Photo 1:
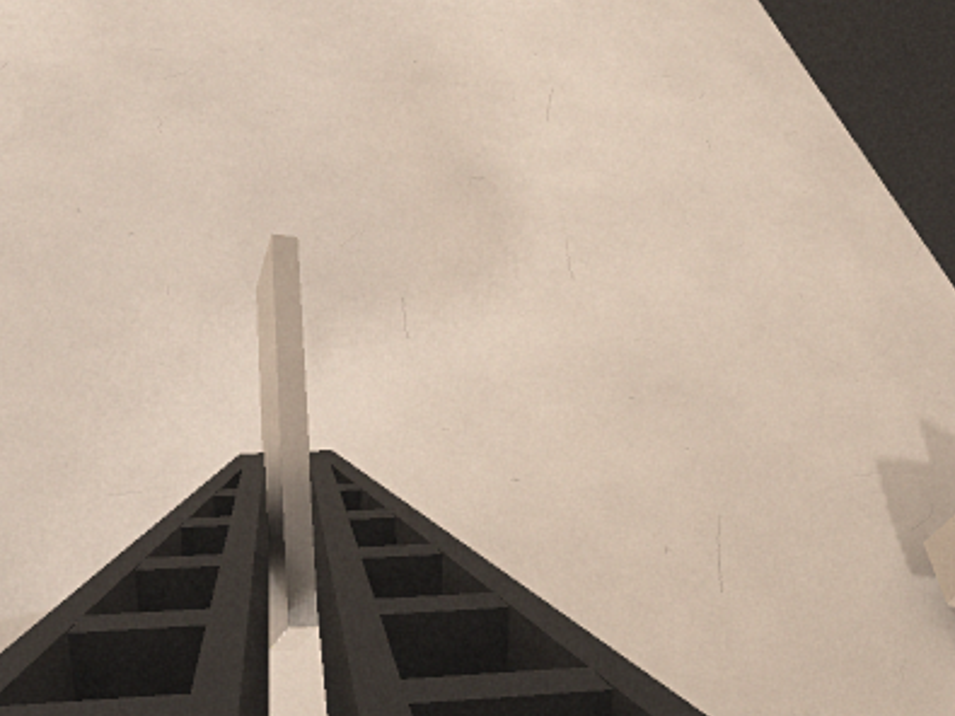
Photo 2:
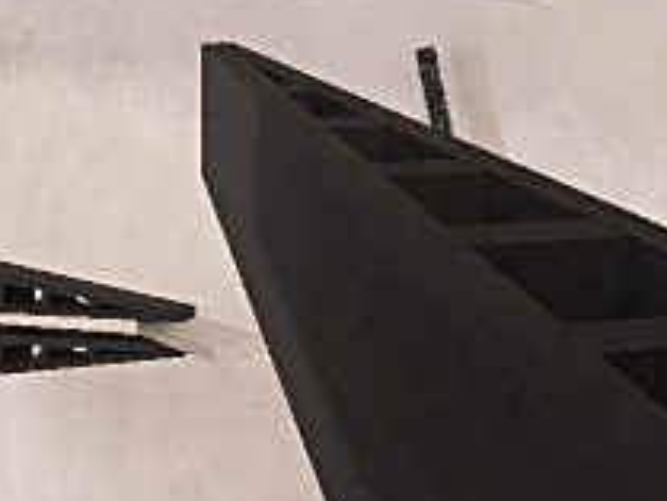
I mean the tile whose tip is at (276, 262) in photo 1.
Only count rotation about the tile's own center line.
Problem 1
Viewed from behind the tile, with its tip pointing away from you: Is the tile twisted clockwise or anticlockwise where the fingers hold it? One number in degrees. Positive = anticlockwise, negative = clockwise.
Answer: -12

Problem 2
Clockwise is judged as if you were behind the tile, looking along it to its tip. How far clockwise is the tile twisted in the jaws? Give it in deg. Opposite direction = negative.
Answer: 12

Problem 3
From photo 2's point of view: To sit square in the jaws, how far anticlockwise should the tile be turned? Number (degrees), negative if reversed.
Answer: -12

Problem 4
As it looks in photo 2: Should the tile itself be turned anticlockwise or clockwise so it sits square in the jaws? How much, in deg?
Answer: 12 deg clockwise
